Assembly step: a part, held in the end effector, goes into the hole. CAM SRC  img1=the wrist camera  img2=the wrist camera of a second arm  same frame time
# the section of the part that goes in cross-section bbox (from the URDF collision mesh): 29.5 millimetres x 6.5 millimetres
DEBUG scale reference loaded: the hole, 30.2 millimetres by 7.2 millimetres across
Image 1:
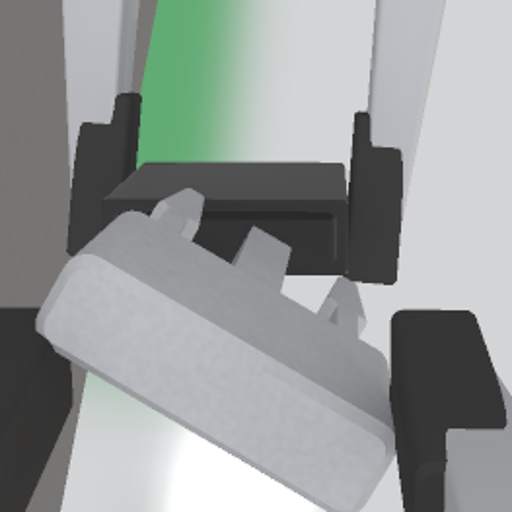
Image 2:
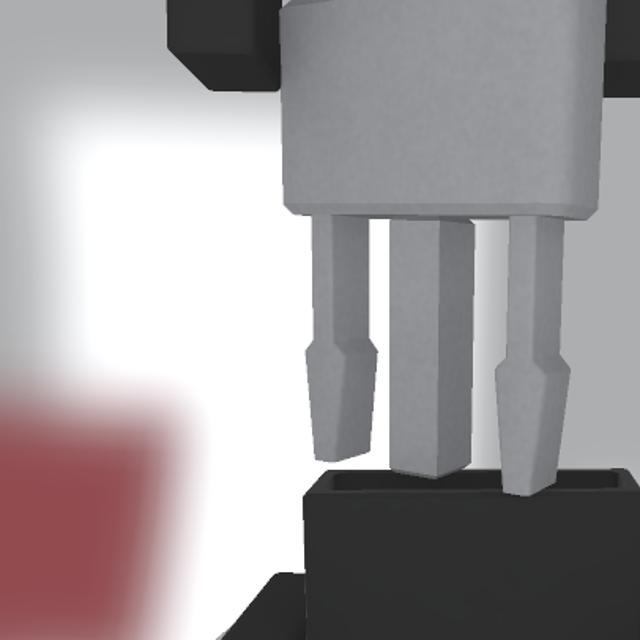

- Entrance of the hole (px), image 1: [224, 237]
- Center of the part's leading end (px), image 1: [260, 256]
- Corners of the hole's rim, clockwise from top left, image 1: [112, 211], [336, 211], [336, 265], [113, 263]
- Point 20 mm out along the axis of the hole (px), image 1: [205, 280]
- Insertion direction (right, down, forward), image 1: [0.05, -0.07, 1.00]
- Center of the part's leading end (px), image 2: [430, 470]
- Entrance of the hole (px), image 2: [477, 480]
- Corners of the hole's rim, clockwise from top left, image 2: [335, 472], [617, 471], [628, 488], [320, 490]
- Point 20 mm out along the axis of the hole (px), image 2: [477, 284]
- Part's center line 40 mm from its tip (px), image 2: [434, 72]
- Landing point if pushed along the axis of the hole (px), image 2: [430, 474]
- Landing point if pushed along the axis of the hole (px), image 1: [260, 255]
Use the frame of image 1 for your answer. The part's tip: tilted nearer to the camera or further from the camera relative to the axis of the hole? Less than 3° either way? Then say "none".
none
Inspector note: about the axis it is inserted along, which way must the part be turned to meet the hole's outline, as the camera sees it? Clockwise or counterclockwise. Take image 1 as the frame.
counterclockwise
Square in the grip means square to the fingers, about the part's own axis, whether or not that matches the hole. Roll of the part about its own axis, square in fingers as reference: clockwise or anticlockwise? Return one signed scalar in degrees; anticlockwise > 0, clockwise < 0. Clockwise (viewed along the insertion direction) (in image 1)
-30
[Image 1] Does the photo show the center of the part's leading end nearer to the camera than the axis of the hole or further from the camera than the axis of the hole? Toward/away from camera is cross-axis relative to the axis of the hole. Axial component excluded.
Further
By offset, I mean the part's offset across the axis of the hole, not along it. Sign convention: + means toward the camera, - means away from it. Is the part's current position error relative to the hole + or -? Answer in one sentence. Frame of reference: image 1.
The error is -.
